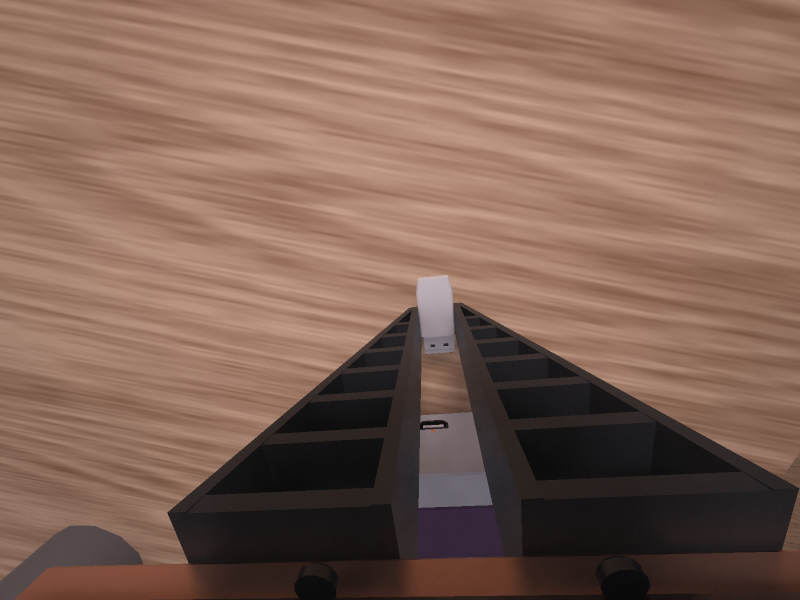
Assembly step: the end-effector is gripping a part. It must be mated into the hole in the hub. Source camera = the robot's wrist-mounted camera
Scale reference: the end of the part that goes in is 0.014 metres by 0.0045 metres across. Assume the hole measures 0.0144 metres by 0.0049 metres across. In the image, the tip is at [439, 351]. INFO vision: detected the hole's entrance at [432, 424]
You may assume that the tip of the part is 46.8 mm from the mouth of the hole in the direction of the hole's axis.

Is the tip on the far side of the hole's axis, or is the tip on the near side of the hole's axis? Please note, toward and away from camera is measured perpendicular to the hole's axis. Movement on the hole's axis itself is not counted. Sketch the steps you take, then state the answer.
Tip at [439, 351], hole at [432, 424]
Gap along the axis ≈ 46.8 mm
Pushed straight in, it lands at [448, 433]
Its miss has a component of 9.8 px to the near side
Scale that way ≈ 1.3 px/mm
Offset = 9.8 / 1.3 = 7.5 mm
=> near side
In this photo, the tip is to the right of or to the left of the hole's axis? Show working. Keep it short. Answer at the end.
Tip at [439, 351], hole at [432, 424]
Gap along the axis ≈ 46.8 mm
Pushed straight in, it lands at [448, 433]
Its miss has a component of 14.1 px right
Scale that way ≈ 1.88 px/mm
Offset = 14.1 / 1.88 = 7.5 mm
=> right
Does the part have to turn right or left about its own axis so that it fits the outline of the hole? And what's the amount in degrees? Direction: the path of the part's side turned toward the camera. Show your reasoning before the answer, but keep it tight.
Across its tip, its midline runs from [425, 352] to [454, 350]
Matched to the hole, that would run from [425, 352] to [454, 350]
So it's rolled about 0°
=> 0 deg
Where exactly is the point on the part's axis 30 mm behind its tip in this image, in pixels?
[434, 291]
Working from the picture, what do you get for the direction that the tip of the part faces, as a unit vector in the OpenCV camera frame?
[0.12, 0.96, 0.26]
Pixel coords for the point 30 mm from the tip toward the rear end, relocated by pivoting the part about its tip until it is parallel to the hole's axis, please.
[434, 291]
